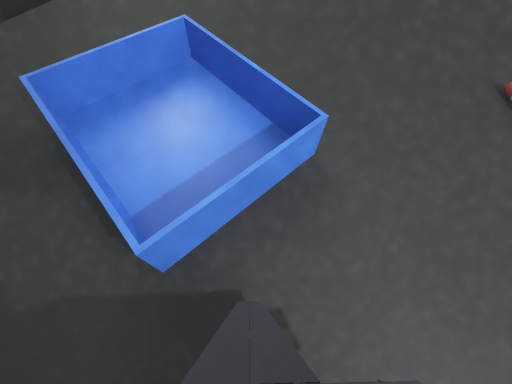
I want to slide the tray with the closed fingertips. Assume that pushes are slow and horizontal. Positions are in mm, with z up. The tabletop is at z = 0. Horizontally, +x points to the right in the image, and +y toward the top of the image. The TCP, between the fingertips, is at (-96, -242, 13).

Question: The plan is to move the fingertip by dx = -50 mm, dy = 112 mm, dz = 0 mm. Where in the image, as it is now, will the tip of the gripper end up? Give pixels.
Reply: (190, 154)

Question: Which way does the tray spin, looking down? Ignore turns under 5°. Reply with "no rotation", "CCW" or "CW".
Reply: no rotation
